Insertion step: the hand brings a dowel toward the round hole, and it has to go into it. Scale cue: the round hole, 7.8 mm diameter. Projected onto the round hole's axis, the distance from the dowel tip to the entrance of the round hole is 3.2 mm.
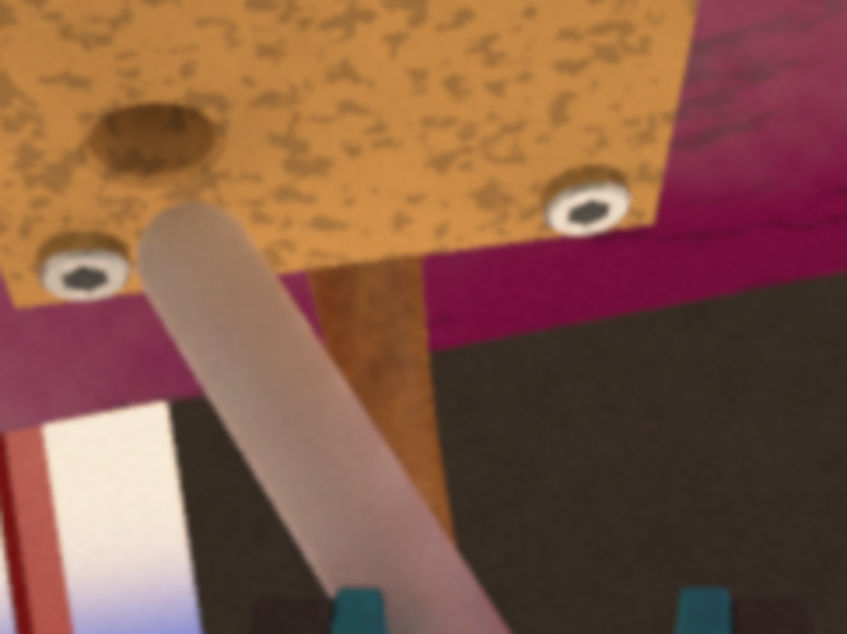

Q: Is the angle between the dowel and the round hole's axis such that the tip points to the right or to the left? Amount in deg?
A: 20° left
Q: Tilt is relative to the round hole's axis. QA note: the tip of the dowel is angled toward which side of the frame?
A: Left
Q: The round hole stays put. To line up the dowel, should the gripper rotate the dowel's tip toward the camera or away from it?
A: Rotate the tip 8° toward the camera.
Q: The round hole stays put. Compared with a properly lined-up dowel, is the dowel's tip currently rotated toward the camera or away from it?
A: The tip is rotated 8° away from the camera.
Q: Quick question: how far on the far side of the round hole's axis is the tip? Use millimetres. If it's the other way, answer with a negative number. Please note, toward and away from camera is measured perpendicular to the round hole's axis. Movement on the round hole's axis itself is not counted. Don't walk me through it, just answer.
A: 3
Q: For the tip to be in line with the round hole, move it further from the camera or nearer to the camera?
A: nearer
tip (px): (171, 221)
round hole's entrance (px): (153, 147)
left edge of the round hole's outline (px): (89, 152)
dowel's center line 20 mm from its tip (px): (320, 457)
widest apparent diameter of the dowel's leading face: 53 px
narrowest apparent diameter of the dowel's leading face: 34 px
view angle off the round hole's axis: 55°
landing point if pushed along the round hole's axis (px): (165, 178)
